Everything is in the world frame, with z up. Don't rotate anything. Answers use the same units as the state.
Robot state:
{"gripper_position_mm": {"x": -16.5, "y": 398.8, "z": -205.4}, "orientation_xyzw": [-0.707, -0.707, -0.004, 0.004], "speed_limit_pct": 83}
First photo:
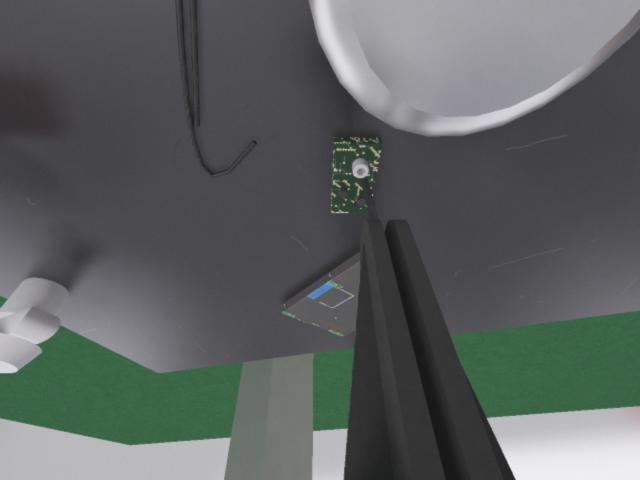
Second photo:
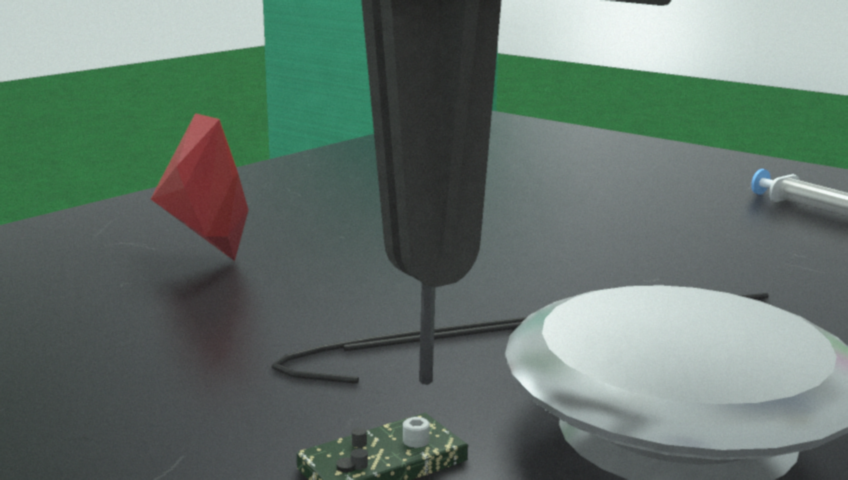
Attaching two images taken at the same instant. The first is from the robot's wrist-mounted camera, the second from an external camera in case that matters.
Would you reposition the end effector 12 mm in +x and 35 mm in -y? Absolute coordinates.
{"x": -4.5, "y": 363.8, "z": -205.4}
